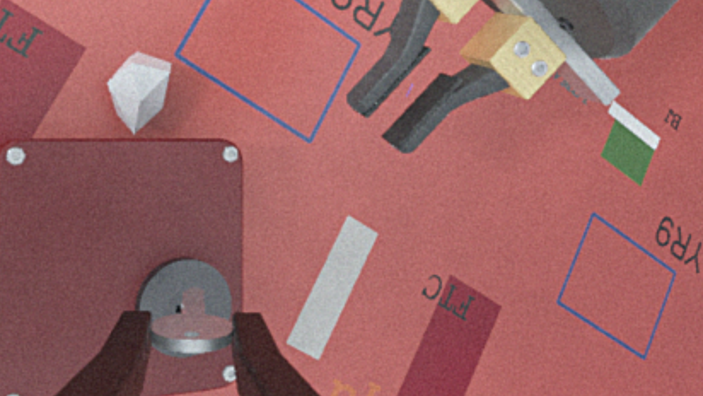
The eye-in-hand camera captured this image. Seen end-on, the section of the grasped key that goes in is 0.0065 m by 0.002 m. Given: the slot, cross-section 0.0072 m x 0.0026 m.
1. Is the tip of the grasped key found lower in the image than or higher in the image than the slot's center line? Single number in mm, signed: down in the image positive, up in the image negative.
-8.8
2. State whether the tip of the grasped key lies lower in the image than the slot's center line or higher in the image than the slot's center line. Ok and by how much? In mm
higher, 8.8 mm
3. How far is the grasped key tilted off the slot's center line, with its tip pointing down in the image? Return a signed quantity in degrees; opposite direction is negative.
-3
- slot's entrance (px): (186, 308)
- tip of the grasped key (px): (193, 290)
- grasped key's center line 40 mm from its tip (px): (191, 333)
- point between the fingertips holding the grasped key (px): (191, 331)
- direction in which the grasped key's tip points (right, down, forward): [-0.07, -0.02, 1.00]
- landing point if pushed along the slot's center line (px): (179, 282)
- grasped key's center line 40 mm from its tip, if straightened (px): (241, 321)
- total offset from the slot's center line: 9.1 mm
